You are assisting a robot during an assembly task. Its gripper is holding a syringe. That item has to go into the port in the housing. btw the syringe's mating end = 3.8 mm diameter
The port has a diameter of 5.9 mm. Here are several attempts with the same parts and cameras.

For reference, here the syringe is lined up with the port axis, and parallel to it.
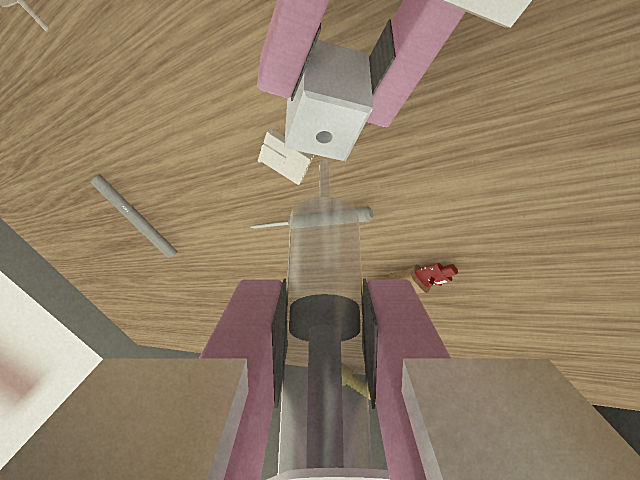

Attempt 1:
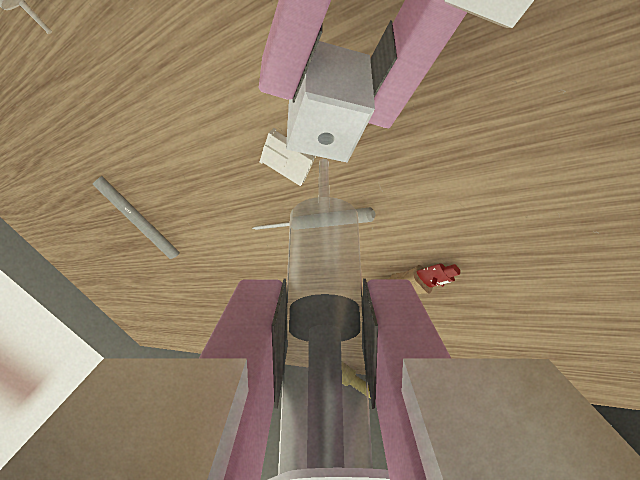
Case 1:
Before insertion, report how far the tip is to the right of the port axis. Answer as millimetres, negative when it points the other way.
-1
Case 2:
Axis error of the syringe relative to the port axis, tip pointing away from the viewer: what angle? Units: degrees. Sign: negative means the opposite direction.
0
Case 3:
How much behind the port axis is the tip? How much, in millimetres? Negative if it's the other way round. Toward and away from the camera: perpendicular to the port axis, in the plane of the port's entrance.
0
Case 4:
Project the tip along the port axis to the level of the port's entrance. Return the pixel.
(323, 138)
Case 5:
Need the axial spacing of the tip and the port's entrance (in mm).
11

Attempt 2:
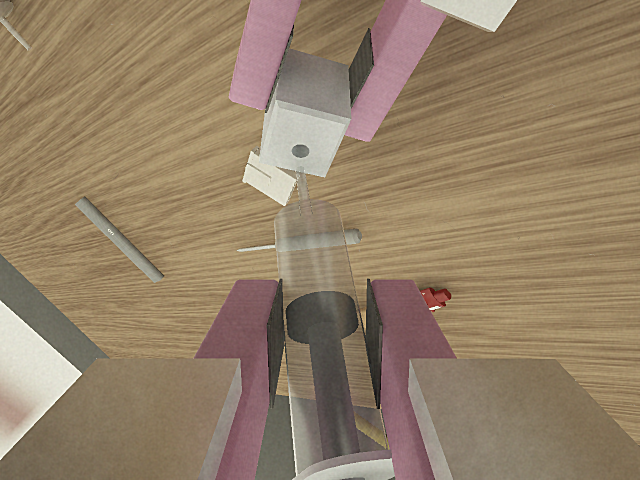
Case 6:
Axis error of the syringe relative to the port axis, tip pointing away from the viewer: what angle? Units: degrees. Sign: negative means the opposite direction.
1
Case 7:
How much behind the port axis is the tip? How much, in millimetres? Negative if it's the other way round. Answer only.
8
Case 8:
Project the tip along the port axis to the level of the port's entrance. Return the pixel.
(300, 168)
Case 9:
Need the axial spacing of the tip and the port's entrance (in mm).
0

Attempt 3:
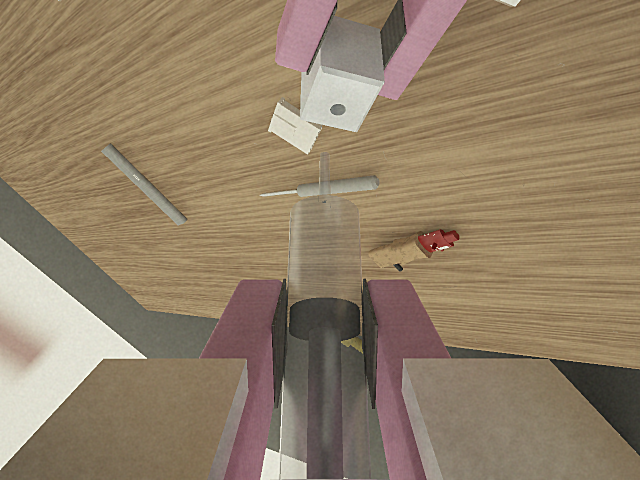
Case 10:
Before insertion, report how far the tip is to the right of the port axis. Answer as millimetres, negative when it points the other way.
-5
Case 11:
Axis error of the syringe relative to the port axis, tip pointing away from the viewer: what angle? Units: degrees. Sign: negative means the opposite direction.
0
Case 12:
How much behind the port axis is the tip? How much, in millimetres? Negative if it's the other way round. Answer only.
-8
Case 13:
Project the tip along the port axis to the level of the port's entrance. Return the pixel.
(324, 94)
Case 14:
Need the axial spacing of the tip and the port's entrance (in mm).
28

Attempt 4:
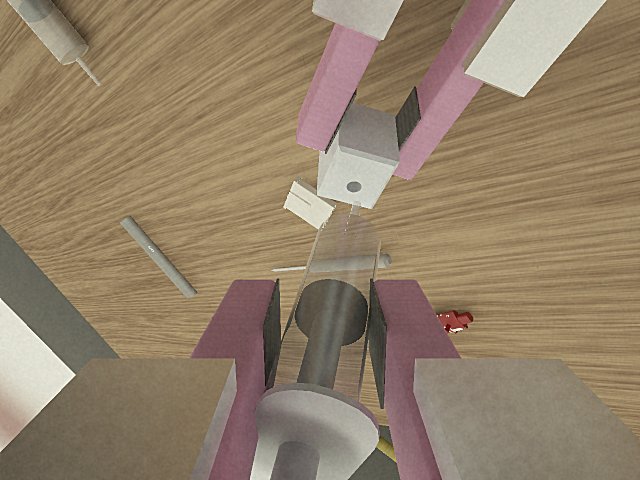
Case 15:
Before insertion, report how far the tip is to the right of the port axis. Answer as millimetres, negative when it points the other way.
1
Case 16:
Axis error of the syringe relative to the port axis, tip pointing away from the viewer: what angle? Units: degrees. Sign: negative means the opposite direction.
15
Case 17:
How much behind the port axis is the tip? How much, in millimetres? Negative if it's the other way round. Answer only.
-2
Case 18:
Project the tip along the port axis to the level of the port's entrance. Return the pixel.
(356, 183)
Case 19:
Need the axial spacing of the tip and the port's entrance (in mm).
11
